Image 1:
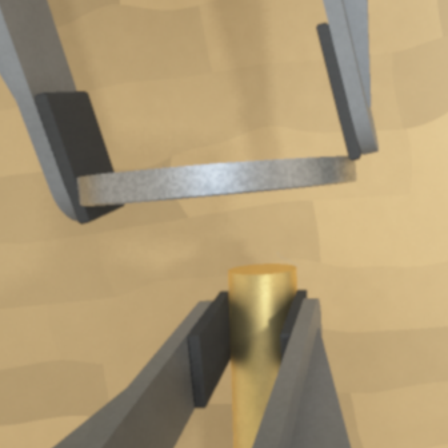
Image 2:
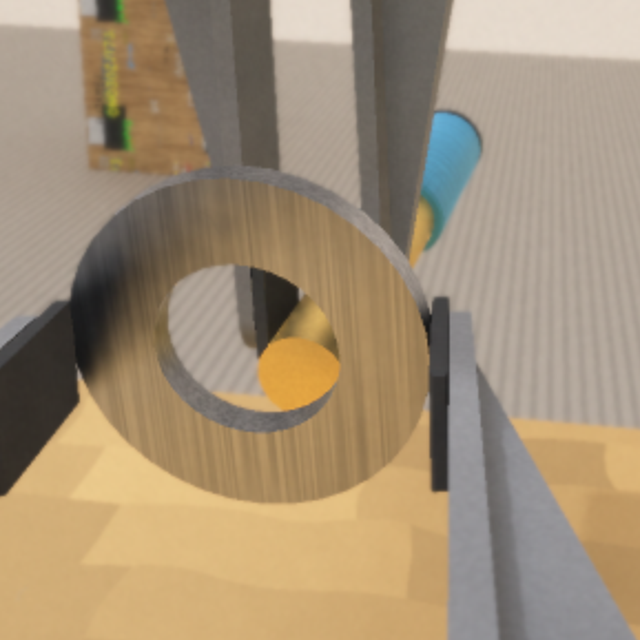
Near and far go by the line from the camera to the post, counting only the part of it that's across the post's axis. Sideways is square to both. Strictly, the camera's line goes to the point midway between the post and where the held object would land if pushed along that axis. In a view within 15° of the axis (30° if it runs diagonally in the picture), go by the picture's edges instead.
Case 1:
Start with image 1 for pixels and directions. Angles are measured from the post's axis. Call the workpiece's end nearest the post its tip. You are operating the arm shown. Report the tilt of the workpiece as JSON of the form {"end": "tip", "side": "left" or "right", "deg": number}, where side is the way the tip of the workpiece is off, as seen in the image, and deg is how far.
{"end": "tip", "side": "right", "deg": 3.9}
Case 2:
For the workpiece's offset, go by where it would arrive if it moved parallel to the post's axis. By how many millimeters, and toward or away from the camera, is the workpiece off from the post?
17.6 mm toward the camera.
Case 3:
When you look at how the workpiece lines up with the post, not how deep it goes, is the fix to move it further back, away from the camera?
Yes
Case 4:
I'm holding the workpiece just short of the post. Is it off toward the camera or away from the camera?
It's off toward the camera.
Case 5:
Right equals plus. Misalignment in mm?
-6.5 mm
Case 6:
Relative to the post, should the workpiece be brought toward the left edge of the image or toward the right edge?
It should be brought toward the right edge.
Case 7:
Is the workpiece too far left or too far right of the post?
left
